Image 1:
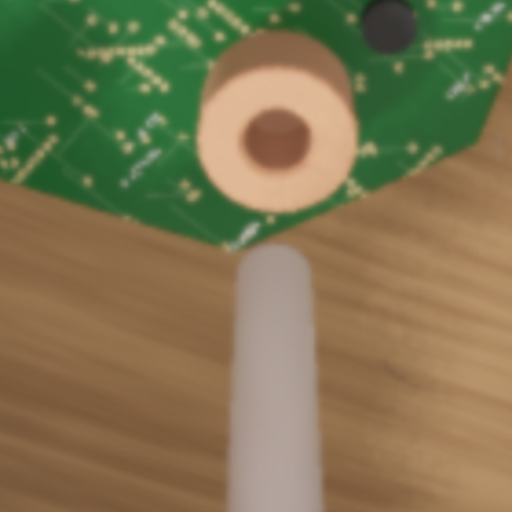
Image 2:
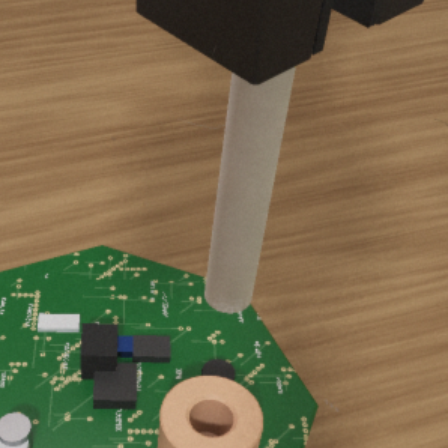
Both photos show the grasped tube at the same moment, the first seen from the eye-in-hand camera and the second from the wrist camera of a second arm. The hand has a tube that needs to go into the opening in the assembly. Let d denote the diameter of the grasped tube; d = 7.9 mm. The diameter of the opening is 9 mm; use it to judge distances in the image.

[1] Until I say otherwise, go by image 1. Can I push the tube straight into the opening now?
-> Yes. It's lined up and straight, so slide it straight in.
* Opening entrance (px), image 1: (277, 141)
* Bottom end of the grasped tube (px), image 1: (274, 276)
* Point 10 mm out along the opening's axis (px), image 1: (277, 175)
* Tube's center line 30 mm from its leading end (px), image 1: (274, 444)
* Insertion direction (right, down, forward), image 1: [-0.06, -0.29, 0.95]
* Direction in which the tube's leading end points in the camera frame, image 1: [-0.06, -0.29, 0.95]
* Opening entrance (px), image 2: (211, 415)
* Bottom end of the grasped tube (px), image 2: (228, 295)
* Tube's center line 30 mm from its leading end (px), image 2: (251, 149)
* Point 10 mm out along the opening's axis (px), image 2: (216, 386)
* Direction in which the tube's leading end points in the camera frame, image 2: [-0.03, 0.67, 0.74]
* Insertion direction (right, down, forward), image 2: [-0.03, 0.67, 0.74]
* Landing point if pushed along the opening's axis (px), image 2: (209, 416)
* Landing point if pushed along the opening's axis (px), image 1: (274, 139)
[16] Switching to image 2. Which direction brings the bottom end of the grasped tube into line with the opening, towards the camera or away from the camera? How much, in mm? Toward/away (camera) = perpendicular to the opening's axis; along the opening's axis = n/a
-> 0 mm
